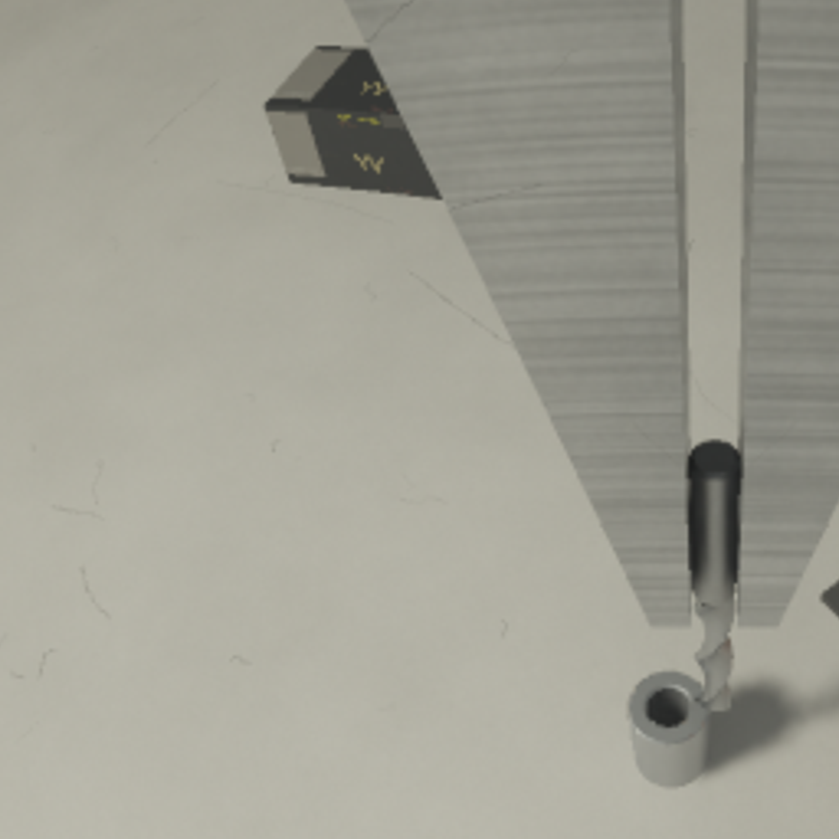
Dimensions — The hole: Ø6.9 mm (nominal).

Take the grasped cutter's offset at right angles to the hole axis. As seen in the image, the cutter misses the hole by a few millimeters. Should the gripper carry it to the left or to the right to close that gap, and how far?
To the left, 7.1 mm
